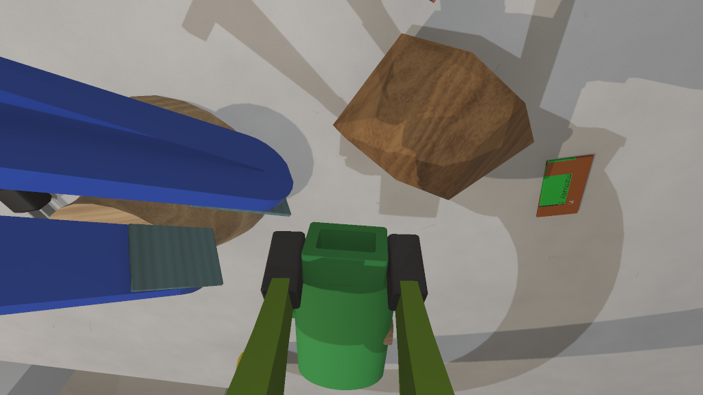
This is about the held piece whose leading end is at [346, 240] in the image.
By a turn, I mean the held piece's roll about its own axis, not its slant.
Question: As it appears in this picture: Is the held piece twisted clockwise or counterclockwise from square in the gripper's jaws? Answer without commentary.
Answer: Clockwise

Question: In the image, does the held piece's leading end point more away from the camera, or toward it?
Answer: Toward
